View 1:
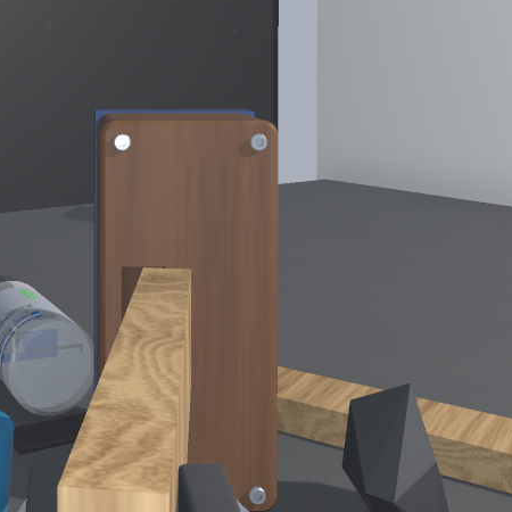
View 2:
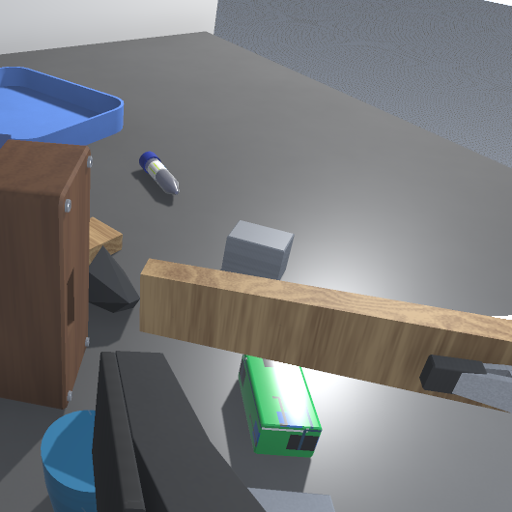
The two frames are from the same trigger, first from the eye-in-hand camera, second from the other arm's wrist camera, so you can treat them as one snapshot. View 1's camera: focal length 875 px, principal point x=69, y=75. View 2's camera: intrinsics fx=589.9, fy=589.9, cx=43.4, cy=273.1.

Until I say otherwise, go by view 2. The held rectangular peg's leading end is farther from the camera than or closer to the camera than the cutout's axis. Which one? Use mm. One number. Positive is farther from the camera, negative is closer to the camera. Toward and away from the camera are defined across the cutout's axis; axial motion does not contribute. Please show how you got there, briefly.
View 2: tip at x=144, y=295, cutout at x=70, y=303
View 1: tip at x=167, y=326, cutout at x=143, y=318
Let g be the gap along the axis, d the offset away from view 2's camera, and s the offset downward in view 2
s ≈ -6.9 mm
In view 2 it looks 26.8 mm out along the axis: 0.98 g + 0.19 d = 26.8
In view 1 it looks 3.1 mm out along the axis: 0.29 g + 0.77 d + 0.56 s = 3.1
Solving: g = 27.6 mm, d = -1.4 mm
Answer: -1.4
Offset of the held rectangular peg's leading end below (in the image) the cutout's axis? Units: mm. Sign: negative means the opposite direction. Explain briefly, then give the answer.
Tip at x=144, y=295, cutout at x=70, y=303
Gap along the axis ≈ 27.6 mm
Pushed straight in, it lands at x=72, y=285
Its miss has a component of 17.9 px up in the image
Scale that way ≈ 2.58 px/mm
Offset = 17.9 / 2.58 = 6.9 mm
Answer: -6.9
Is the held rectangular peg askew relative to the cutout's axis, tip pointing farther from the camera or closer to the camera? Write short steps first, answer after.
If it were straight, the held rectangular peg would be seen about 86° from end-on
It's seen about 77° from end-on
Its tail end leans 86 - 77 = 9° closer to the camera, so its tip points farther from the camera
Answer: farther
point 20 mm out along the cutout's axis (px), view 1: x=150, y=343
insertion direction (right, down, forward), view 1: [0.00, -0.02, 1.00]
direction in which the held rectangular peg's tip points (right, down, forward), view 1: [0.16, 0.03, 0.99]
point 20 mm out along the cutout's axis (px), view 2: x=121, y=310
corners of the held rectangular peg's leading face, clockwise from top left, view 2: x=149, y=258, x=147, y=314, x=139, y=331, x=140, y=274
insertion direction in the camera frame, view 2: [-0.96, -0.13, 0.24]
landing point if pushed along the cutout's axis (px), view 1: x=155, y=294
